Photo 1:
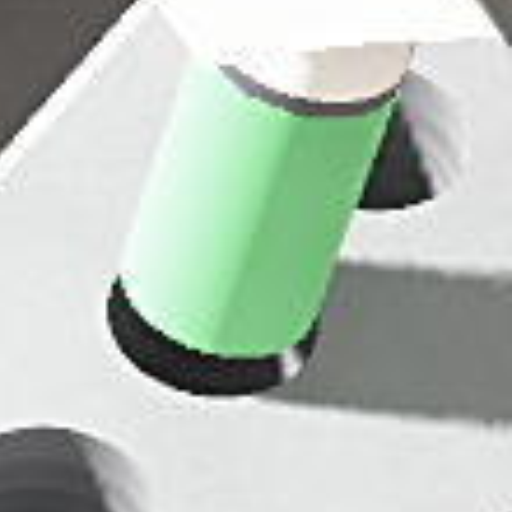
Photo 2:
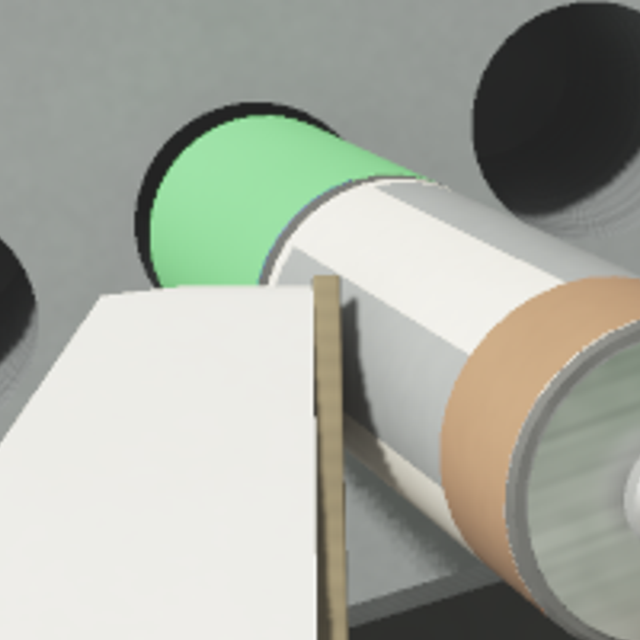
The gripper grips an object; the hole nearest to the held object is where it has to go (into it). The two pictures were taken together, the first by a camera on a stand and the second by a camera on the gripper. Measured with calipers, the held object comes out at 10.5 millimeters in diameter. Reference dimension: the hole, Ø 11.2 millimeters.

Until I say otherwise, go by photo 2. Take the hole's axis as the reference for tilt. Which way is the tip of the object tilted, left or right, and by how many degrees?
Left, 10 degrees
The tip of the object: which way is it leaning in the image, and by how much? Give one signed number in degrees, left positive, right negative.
10°
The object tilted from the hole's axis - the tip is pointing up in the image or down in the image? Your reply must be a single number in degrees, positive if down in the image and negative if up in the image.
-1
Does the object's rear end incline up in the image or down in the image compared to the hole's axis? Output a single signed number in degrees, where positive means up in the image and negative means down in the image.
-1
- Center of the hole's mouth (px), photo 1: (212, 317)
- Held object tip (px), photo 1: (216, 292)
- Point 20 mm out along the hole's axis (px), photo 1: (256, 63)
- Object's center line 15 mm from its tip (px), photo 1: (290, 85)
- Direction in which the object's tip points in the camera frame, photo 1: [-0.12, 0.72, 0.68]
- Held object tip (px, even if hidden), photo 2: (259, 229)
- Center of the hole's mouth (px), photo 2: (255, 222)
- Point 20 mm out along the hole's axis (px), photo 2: (307, 305)
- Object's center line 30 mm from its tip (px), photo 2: (501, 380)
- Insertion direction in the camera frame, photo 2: [-0.11, -0.21, 0.97]
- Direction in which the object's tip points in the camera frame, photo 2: [-0.29, -0.22, 0.93]
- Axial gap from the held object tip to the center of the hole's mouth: 2 mm
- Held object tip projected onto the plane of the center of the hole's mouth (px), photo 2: (255, 222)
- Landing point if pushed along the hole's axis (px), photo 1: (212, 317)
